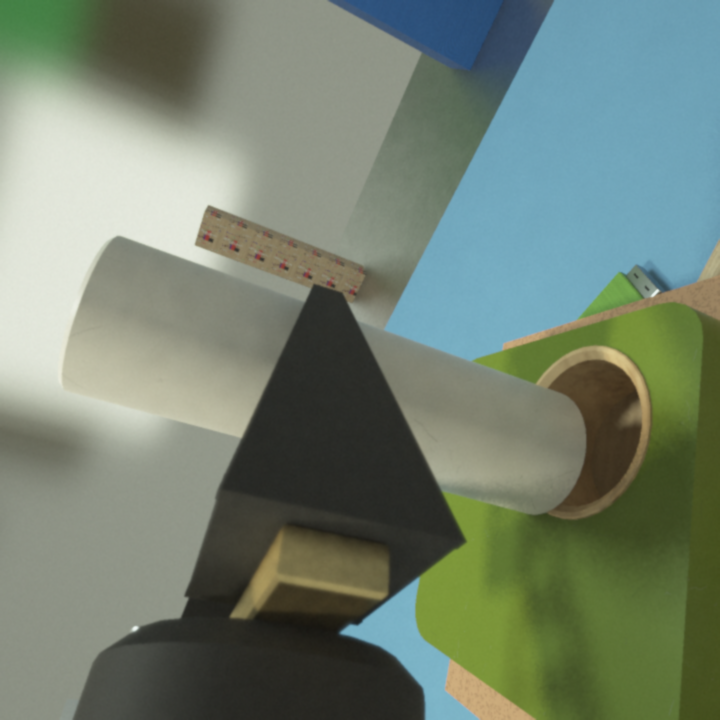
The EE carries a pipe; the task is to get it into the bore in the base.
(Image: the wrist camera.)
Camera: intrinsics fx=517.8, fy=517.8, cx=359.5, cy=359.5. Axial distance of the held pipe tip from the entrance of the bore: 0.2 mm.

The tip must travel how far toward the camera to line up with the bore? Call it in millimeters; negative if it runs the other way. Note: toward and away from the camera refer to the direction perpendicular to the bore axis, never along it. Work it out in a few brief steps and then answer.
Tip at (538, 451), bore at (572, 428)
Gap along the axis ≈ 0.2 mm
Pushed straight in, it lands at (539, 451)
Its miss has a component of 24.9 px away from the camera
Scale that way ≈ 2.38 px/mm
Offset = 24.9 / 2.38 = 10.5 mm
Final answer: +10.5
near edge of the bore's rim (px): (631, 445)
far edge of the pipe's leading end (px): (504, 438)
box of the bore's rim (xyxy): [522, 357, 636, 504]
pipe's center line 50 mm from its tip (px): (389, 404)
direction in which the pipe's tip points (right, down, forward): [0.91, 0.30, 0.30]
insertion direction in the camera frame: [0.91, 0.30, 0.30]
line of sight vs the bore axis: 49 degrees
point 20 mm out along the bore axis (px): (513, 409)
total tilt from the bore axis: 0 degrees
